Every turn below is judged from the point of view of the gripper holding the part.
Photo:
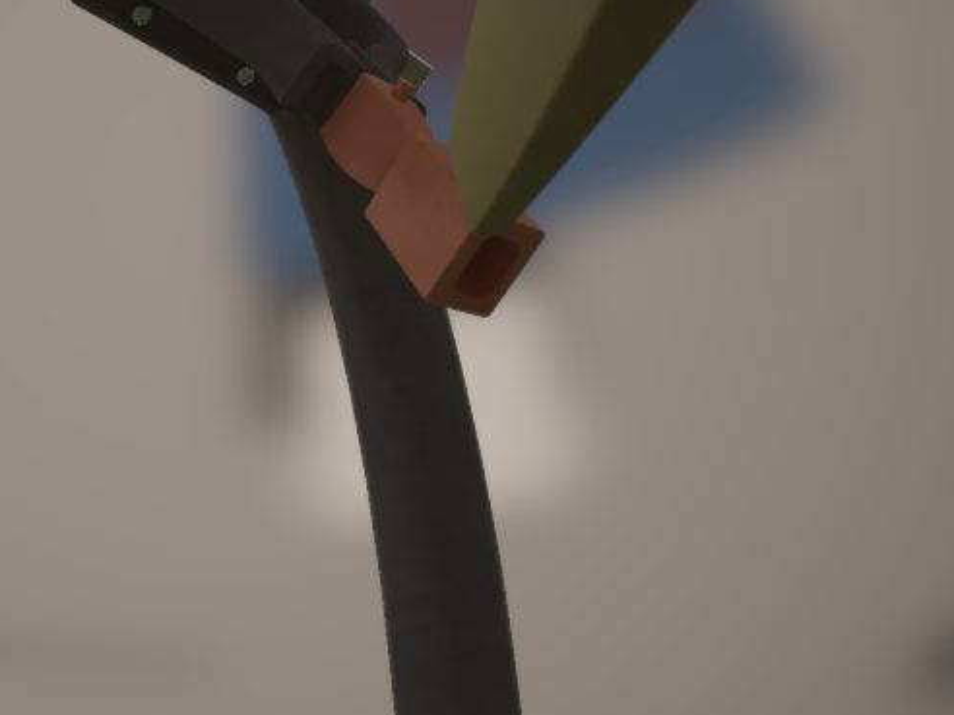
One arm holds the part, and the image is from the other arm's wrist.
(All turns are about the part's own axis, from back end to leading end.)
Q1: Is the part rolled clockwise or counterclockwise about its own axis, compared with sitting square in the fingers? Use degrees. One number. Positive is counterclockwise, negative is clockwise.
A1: -9.1

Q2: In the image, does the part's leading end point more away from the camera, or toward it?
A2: Toward

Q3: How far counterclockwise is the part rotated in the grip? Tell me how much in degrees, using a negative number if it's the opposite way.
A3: -9.1
